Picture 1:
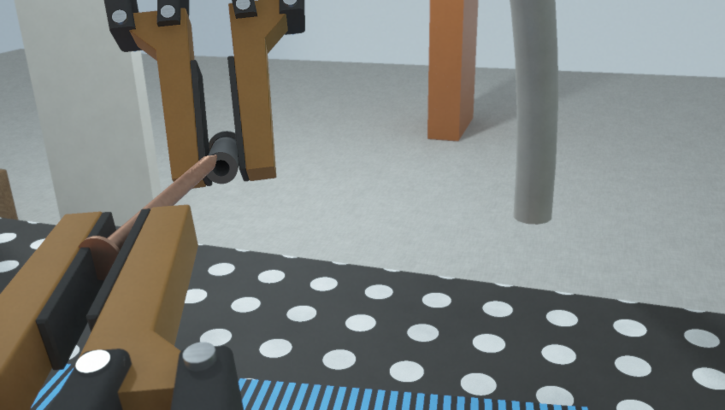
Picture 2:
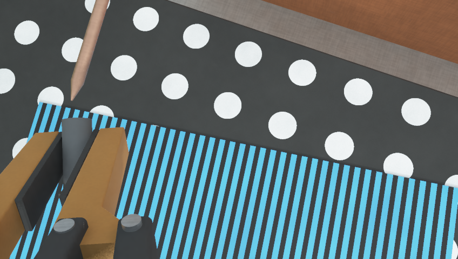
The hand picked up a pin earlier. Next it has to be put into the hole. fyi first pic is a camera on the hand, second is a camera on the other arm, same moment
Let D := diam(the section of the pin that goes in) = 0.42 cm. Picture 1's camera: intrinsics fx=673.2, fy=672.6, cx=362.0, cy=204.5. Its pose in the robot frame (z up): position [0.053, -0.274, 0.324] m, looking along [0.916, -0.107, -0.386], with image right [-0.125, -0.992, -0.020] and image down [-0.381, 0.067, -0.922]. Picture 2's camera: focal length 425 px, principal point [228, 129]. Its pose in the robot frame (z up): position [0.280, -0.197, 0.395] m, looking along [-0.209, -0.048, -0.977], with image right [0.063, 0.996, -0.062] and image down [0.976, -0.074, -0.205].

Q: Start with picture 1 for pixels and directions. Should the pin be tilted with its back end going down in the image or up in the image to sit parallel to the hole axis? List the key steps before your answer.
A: Tip at [216, 156]
50 mm back along its center line: [132, 229]
If it were straight, that would be at [196, 207]
The difference has a component of 22.9 px down in the image
At about 4.45 px/mm, that's 22.9 / 4.45 = 5.1 mm
Its back end leans asin(5.1 / 50) = 6° that way, so its tip points up in the image
So: Up

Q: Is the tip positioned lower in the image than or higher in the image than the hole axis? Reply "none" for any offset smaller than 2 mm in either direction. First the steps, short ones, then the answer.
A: Tip at [216, 156], hole at [221, 168]
Gap along the axis ≈ 5.7 mm
Pushed straight in, it lands at [217, 151]
Its miss has a component of 16.4 px up in the image
Scale that way ≈ 3.34 px/mm
Offset = 16.4 / 3.34 = 4.9 mm
So: Higher

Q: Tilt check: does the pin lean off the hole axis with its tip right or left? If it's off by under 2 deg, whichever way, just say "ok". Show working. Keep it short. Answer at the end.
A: Tip at [216, 156]
50 mm back along its center line: [132, 229]
If it were straight, that would be at [196, 207]
The difference has a component of 67.3 px left
At about 4.79 px/mm, that's 67.3 / 4.79 = 14.1 mm
Its back end leans asin(14.1 / 50) = 16° that way, so its tip points right
So: Right
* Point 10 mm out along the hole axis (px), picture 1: [218, 176]
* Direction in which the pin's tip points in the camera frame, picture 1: [0.16, -0.38, 0.91]
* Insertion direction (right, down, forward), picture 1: [-0.12, -0.29, 0.95]
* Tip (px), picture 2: [71, 100]
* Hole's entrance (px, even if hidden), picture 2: [76, 119]
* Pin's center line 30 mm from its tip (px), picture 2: [97, 17]
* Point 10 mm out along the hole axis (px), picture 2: [76, 90]
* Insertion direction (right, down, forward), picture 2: [0.07, 0.99, -0.11]
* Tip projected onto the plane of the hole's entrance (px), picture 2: [72, 117]

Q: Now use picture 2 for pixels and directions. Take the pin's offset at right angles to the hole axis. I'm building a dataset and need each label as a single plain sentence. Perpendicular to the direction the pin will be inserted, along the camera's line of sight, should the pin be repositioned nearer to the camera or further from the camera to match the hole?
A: It should be repositioned further from the camera.
